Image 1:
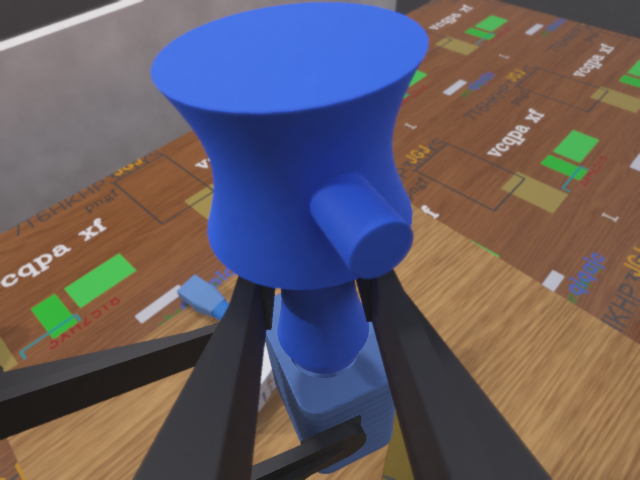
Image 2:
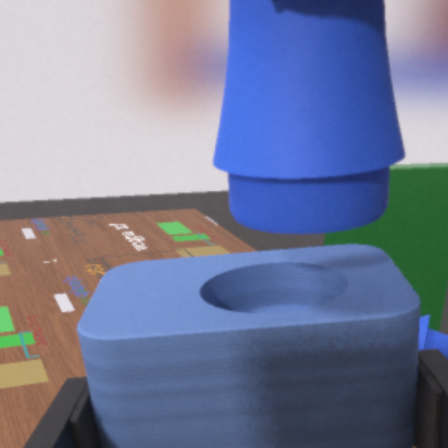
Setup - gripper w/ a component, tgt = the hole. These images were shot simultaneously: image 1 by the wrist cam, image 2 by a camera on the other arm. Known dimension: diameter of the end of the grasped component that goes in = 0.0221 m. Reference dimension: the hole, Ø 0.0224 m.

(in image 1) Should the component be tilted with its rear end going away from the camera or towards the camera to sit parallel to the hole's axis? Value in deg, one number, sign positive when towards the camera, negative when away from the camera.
-1.6
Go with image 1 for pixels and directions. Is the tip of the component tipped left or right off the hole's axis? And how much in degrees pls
Right, 1.1°
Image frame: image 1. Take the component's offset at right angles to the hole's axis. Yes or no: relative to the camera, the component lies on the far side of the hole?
No
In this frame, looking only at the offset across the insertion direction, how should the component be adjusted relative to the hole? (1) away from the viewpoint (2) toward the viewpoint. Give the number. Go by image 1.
1
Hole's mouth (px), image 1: [324, 346]
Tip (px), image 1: [324, 341]
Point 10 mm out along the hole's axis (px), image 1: [322, 328]
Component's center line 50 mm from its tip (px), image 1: [308, 211]
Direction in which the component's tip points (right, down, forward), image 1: [0.09, 0.71, 0.70]
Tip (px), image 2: [308, 212]
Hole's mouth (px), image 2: [273, 285]
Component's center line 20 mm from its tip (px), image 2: [306, 56]
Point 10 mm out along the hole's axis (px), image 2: [269, 220]
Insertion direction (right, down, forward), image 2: [0.08, 0.89, 0.44]
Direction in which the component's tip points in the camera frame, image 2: [0.06, 0.88, 0.47]
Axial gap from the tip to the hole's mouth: 0.0111 m
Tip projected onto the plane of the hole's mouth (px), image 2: [310, 286]
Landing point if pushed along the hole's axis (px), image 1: [326, 362]
